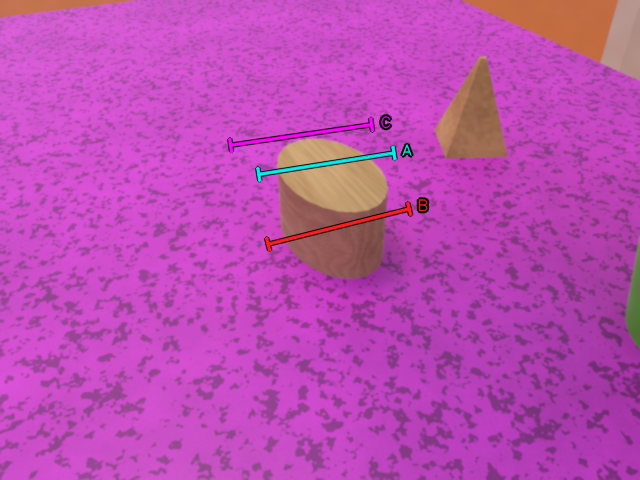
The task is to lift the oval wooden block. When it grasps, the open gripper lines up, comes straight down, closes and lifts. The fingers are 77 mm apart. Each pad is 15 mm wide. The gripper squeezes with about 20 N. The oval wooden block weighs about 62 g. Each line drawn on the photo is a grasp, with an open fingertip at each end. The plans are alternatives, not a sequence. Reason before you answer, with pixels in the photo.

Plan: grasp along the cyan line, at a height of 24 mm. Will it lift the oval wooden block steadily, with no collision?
Open fingertips: (258, 174) and (393, 153)
Way in: clear.
The fingers overlap it by 15 mm from their tips.
They meet a corner or a slope.
That's too steep for friction to hold.
Answer: No.

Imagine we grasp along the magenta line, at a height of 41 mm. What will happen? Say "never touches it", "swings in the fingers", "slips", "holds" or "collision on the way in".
Open fingertips: (230, 145) and (371, 124)
Way in: clear.
Between the pads: nothing. They close 2 mm short of it.
Answer: never touches it
